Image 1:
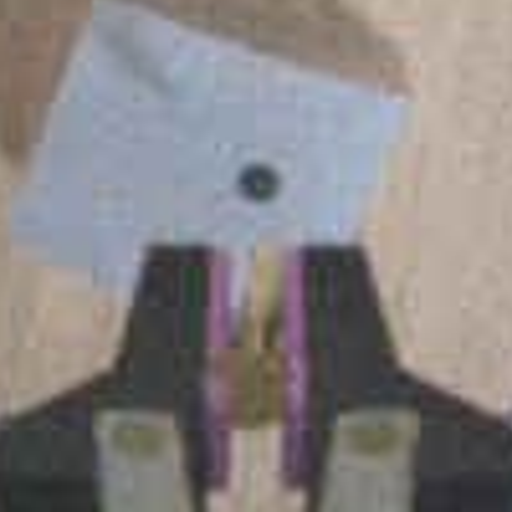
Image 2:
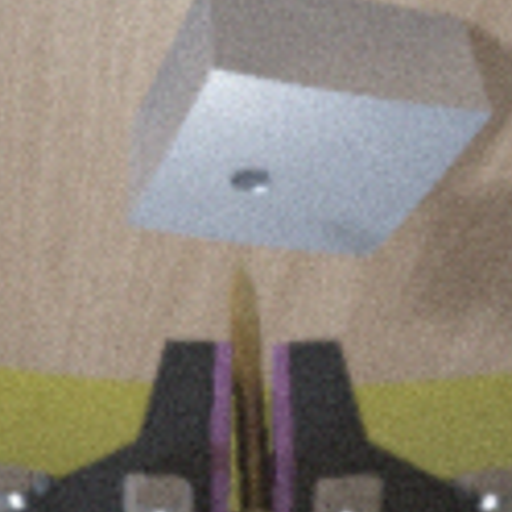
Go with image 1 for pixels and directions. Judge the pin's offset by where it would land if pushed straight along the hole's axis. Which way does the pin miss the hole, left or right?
right
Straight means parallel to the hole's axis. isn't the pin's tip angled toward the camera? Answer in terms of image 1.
no
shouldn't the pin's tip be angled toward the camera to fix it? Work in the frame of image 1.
yes
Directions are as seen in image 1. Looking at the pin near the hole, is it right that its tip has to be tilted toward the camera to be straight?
Yes
